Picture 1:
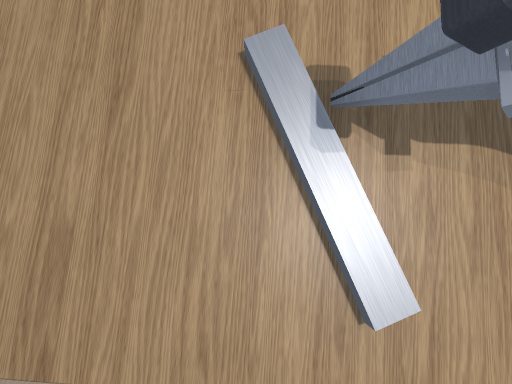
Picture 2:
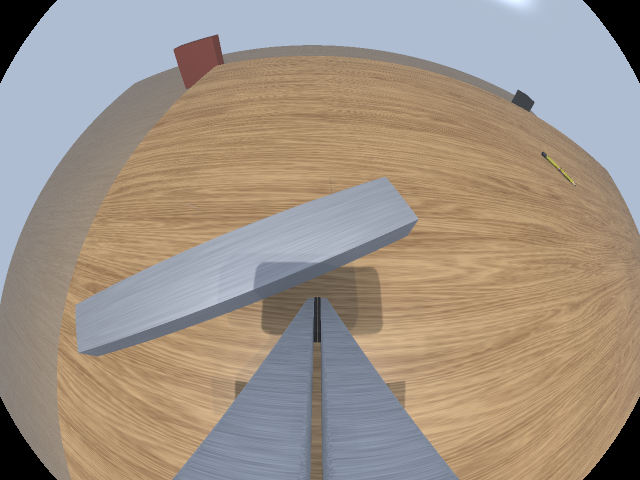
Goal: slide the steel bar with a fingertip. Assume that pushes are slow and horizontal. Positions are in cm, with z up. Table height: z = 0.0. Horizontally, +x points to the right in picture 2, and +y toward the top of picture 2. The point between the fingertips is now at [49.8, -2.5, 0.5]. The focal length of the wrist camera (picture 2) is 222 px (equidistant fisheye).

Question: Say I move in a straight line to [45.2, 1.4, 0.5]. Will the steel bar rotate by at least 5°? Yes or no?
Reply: Yes
